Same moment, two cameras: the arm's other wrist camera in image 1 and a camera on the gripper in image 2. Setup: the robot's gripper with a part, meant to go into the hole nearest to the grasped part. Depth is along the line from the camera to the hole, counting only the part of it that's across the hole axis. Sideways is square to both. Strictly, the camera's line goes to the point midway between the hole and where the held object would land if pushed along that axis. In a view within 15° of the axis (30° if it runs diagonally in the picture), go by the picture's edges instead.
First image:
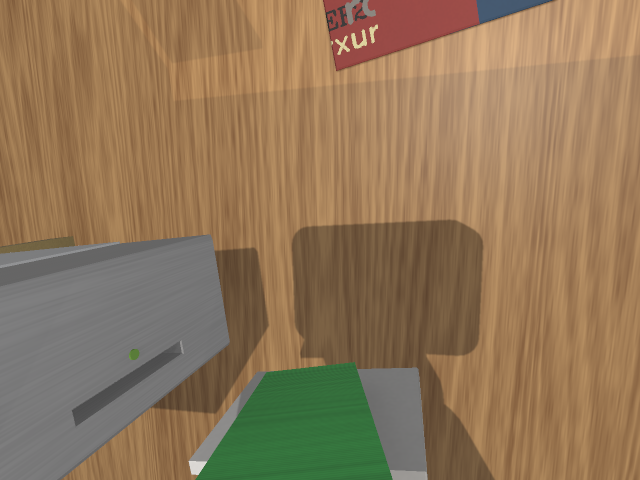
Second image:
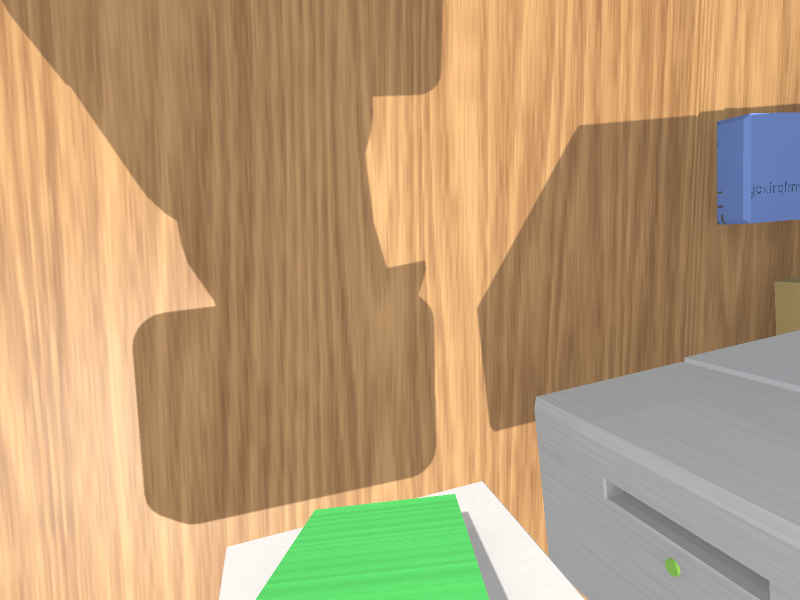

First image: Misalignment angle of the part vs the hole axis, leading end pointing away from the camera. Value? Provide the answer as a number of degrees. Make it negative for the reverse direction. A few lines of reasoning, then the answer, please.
If it were straight, the part would be seen about 58° from end-on
It's seen about 61° from end-on
Its rear end leans 61 - 58 = 3° farther from the camera, so its leading end points closer to the camera
Final answer: -3
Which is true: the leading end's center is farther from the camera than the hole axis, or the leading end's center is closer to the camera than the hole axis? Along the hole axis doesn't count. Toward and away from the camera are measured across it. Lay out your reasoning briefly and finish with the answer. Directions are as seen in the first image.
The first image: leading end at (229, 413), hole at (137, 376)
The second image: leading end at (525, 537), hole at (671, 532)
Let g be the gap along the axis, d the offset away from the first image's camera, and s the offset downward in the first image
s ≈ 4.9 mm
In the first image it looks 15.5 mm out along the axis: 0.71 g + 0.7 d - 0.03 s = 15.5
In the second image it looks -4.0 mm across the axis (down is positive): -0.95 d - 0.3 s = -4.0
Solving: g = 19.4 mm, d = 2.7 mm
Final answer: Farther
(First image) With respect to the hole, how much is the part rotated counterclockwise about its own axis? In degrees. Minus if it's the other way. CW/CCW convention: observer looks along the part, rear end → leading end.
0
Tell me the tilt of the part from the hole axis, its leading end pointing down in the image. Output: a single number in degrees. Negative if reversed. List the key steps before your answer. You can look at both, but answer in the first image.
Leading end at (229, 413)
30 mm back along its center line: (408, 414)
If it were straight, that would be at (408, 429)
The difference has a component of 14.5 px up in the image
At about 7.59 px/mm, that's 14.5 / 7.59 = 1.9 mm
Its rear end leans asin(1.9 / 30) = 4° that way, so its leading end points down in the image
Final answer: 4
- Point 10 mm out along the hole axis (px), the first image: (181, 379)
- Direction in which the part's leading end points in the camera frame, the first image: [-0.96, 0.11, 0.25]
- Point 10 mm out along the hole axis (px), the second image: (600, 557)
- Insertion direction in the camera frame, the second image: [0.95, -0.16, 0.28]
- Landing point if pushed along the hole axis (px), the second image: (672, 490)
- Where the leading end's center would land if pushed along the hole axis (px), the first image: (141, 405)
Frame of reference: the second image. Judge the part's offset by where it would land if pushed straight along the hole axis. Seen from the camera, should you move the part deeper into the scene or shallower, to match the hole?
Deeper
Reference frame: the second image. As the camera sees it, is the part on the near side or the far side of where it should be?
the near side
